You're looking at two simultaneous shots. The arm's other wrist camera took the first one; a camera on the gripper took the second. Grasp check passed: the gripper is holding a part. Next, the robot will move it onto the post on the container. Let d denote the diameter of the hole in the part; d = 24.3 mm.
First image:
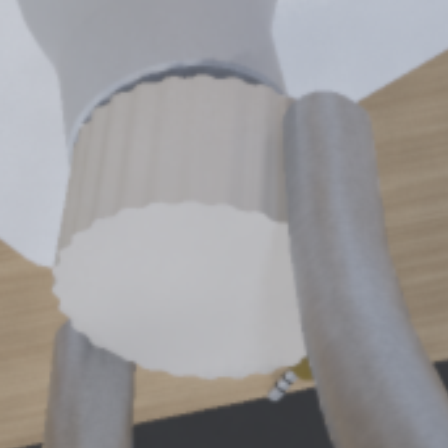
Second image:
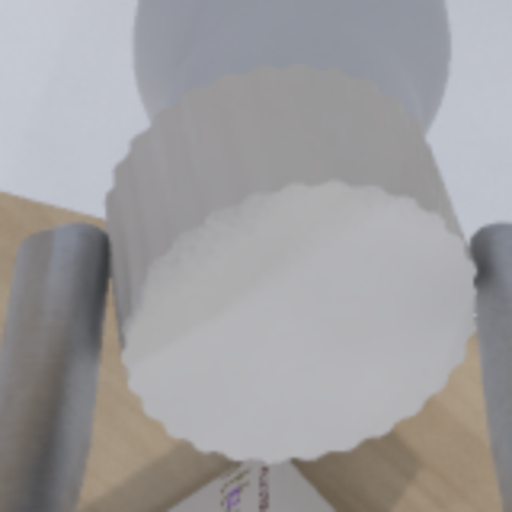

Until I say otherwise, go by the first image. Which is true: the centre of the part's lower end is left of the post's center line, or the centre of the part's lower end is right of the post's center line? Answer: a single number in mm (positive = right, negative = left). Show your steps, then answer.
Leading end at (210, 169), post at (182, 145)
Gap along the axis ≈ 3.7 mm
Pushed straight on, it lands at (205, 140)
Its miss has a component of 23.0 px right
Scale that way ≈ 9.75 px/mm
Offset = 23.0 / 9.75 = 2.4 mm
Answer: 2.4
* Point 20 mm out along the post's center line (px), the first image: (214, 311)
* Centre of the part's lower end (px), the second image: (271, 202)
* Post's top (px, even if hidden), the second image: (291, 195)
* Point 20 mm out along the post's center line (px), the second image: (292, 337)
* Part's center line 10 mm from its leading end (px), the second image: (292, 286)
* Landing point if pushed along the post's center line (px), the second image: (272, 178)
